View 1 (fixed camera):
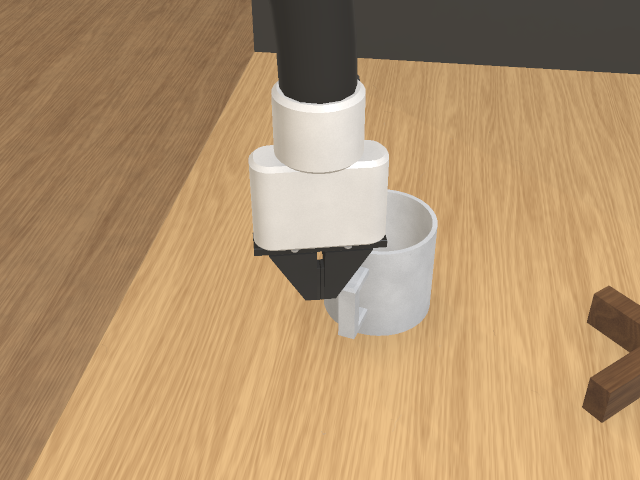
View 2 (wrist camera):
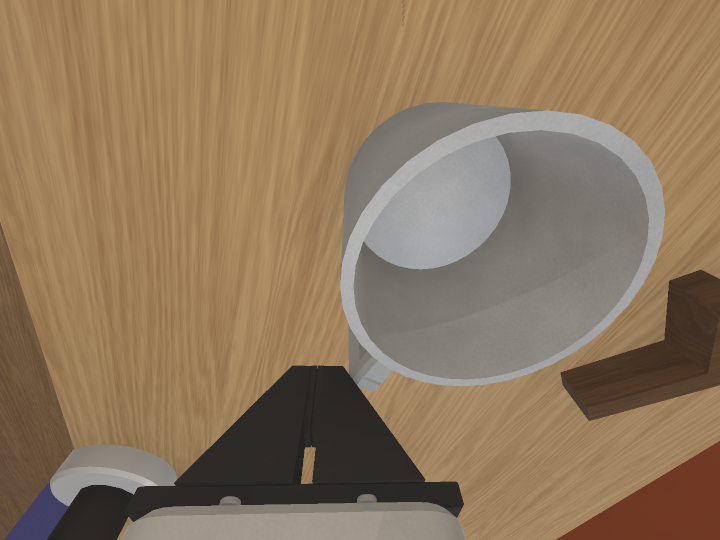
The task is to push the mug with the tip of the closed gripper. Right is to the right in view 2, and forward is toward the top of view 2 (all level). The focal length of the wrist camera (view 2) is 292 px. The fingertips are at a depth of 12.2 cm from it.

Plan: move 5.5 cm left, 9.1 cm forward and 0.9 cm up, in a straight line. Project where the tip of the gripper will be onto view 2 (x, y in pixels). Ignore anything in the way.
(35, 136)

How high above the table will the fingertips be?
6.7 cm

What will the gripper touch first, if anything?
Nothing
